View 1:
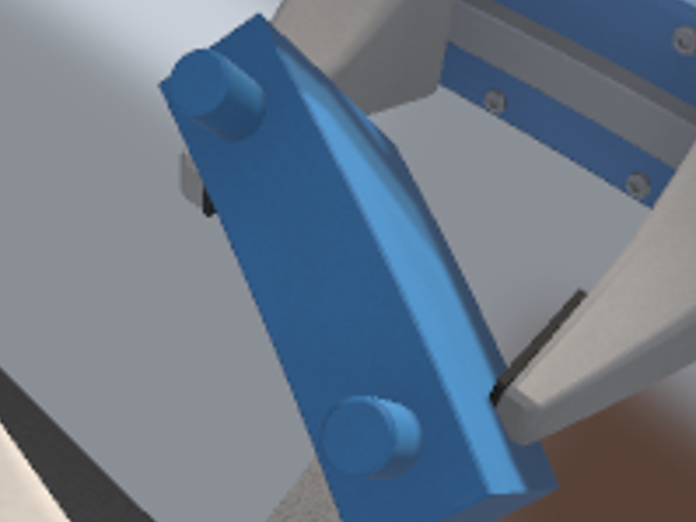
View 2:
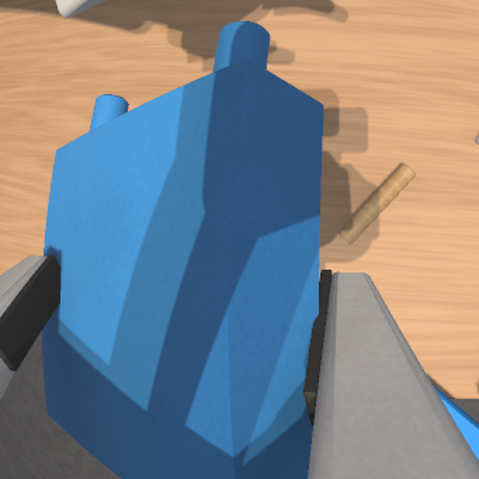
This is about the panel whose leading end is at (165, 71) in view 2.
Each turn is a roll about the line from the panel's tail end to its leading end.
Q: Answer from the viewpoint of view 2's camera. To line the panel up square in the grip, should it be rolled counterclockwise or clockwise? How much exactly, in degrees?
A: 28° clockwise

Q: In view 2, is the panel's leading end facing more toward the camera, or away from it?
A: away
